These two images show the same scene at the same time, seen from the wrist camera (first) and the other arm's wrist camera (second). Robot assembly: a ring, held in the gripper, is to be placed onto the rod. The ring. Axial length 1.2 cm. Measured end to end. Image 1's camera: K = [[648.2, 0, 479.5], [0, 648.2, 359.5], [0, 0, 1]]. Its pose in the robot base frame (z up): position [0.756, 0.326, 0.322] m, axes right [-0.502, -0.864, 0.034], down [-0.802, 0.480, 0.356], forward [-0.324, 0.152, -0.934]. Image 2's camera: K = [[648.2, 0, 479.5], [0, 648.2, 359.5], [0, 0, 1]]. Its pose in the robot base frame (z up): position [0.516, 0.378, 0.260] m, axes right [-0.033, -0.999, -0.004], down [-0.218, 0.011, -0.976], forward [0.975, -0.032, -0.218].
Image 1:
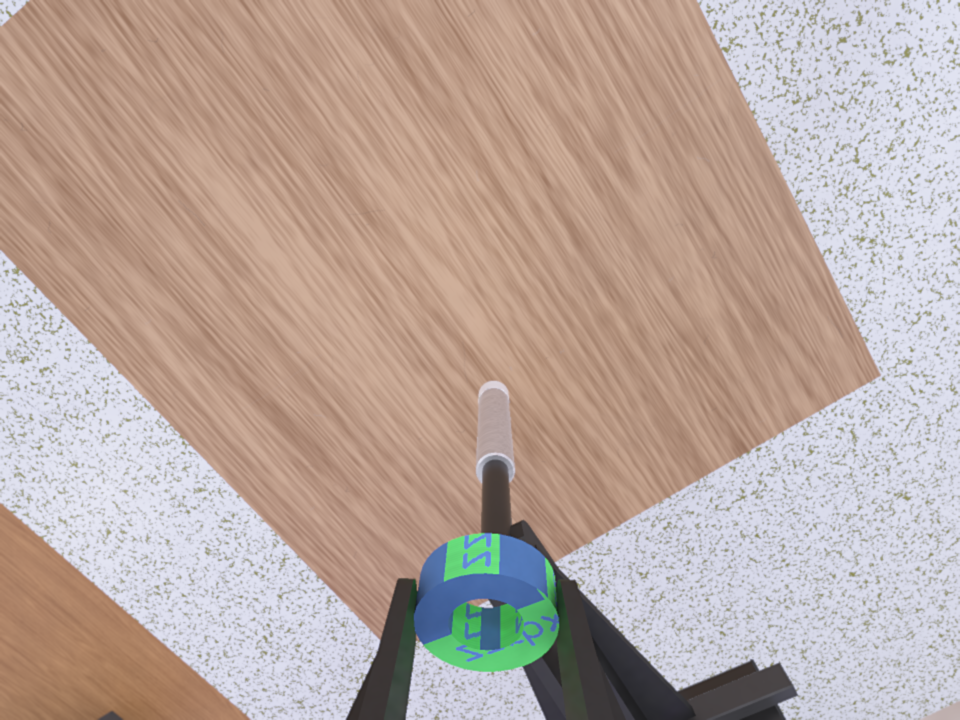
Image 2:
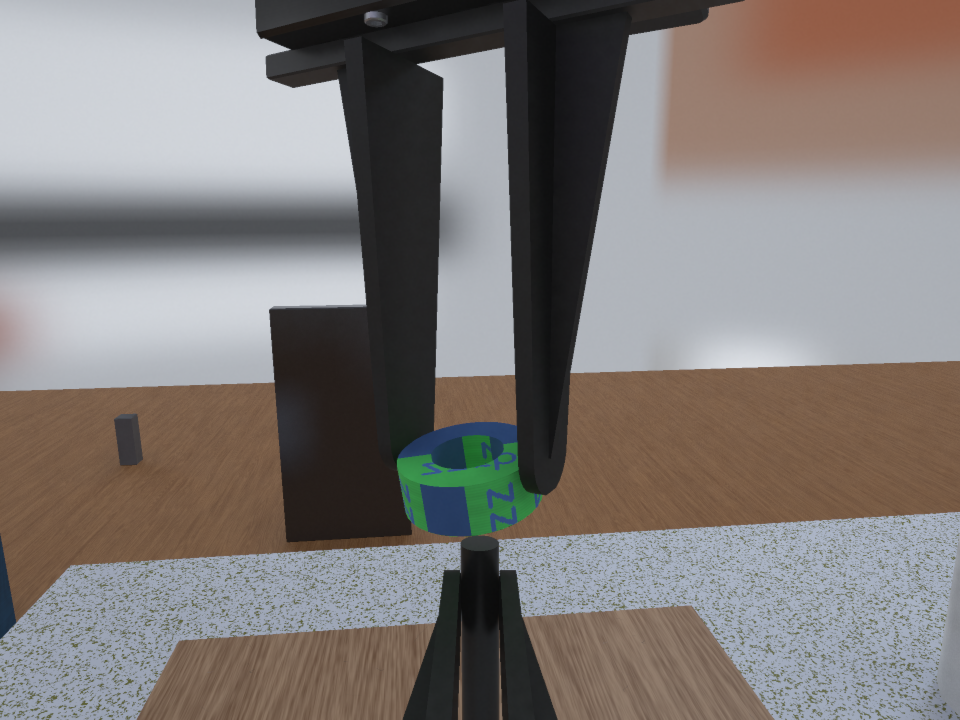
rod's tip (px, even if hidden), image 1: (497, 566)
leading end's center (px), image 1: (487, 583)
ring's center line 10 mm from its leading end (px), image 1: (486, 616)
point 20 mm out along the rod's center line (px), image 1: (498, 617)
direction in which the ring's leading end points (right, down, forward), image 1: [0.03, -0.48, 0.88]
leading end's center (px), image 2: (474, 497)
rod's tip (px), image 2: (479, 543)
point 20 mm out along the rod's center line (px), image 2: (479, 460)
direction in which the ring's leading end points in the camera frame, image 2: [0.13, 0.94, 0.30]
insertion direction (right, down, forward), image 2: [0.01, 0.99, 0.12]
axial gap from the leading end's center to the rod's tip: 1.00 cm
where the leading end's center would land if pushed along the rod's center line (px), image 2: (474, 537)
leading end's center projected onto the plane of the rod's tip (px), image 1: (487, 559)
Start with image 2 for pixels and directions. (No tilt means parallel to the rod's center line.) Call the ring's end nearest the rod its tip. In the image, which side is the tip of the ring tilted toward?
Right
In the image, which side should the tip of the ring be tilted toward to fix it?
Left
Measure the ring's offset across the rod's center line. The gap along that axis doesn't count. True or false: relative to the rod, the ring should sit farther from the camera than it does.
False
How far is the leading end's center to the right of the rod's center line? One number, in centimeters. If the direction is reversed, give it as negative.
-0.13
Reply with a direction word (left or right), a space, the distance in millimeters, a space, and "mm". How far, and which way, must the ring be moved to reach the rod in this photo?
right 1.3 mm
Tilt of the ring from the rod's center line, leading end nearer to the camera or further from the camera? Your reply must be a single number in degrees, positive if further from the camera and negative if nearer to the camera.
10.7
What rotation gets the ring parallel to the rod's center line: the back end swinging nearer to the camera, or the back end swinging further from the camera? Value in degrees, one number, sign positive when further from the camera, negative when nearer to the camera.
10.7
